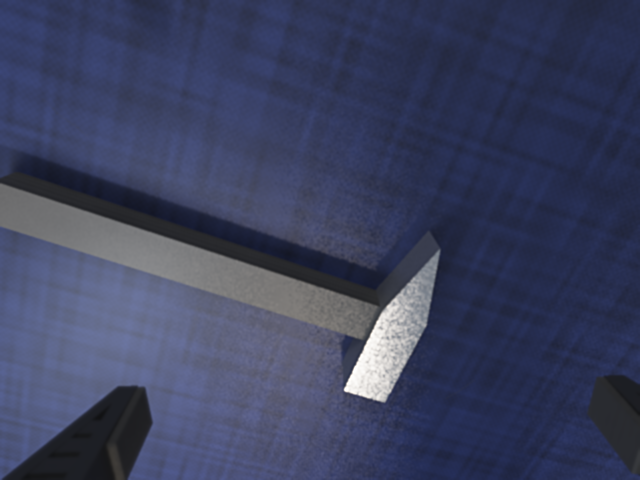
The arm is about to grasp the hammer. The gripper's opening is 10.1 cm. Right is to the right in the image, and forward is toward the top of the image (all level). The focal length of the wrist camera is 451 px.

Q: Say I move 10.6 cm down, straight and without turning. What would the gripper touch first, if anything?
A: The hammer

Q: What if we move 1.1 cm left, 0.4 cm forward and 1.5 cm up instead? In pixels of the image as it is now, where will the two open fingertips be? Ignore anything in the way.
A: [63, 442] and [583, 431]

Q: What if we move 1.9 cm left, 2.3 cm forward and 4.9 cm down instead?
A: [131, 233] and [457, 225]

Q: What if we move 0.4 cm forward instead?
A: [147, 390] and [594, 380]
